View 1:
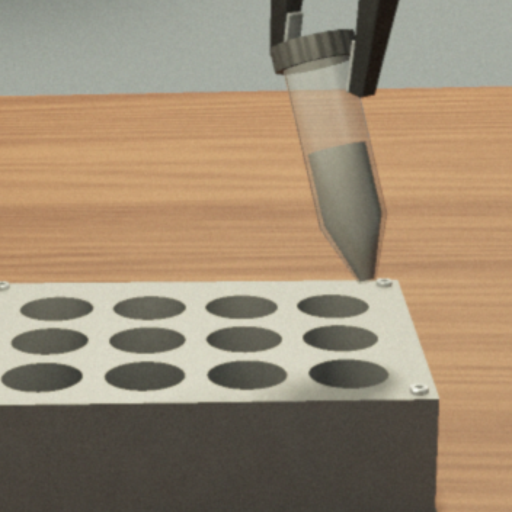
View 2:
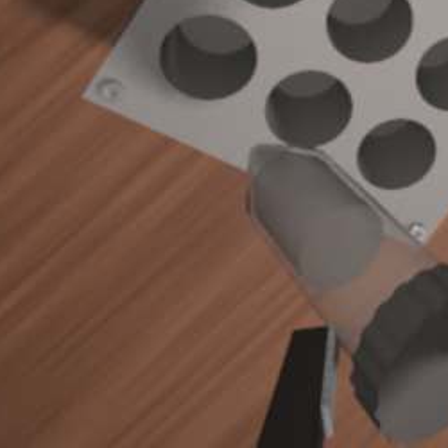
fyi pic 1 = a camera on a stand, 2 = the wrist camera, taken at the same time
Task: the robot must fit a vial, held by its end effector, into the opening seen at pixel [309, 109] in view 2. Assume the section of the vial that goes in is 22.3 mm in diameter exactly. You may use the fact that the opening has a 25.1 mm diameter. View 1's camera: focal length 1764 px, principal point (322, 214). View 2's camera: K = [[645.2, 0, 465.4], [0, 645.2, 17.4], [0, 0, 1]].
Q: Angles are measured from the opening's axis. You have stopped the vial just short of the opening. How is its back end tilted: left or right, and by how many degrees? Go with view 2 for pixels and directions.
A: Right, 23°
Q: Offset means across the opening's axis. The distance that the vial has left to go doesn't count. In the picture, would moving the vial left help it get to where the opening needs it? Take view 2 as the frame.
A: No
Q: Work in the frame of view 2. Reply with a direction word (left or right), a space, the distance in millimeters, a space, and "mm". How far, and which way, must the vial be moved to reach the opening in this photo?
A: right 13.4 mm
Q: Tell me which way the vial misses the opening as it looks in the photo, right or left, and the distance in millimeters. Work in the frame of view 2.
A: Left, 13.4 millimeters
